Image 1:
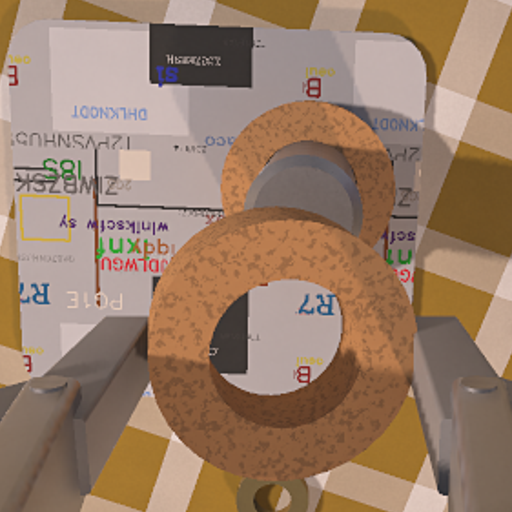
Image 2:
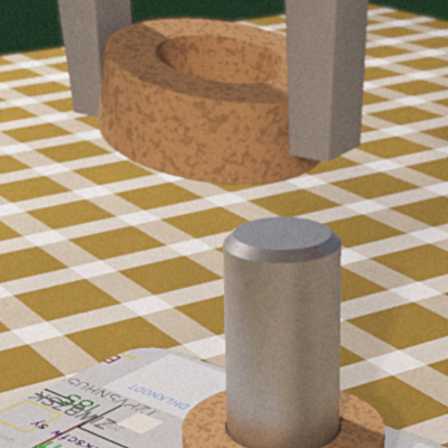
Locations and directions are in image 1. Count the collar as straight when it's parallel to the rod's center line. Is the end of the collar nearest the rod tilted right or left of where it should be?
left
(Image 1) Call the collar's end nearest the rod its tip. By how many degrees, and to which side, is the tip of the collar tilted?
11° to the left
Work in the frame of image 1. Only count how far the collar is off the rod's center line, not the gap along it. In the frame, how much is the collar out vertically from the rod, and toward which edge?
15.8 mm, toward the bottom edge
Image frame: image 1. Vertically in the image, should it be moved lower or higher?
Higher
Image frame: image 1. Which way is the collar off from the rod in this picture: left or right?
left
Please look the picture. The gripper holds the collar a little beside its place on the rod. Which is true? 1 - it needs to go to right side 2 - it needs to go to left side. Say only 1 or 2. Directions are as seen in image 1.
1
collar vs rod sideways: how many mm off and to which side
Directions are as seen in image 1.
4.5 mm, left
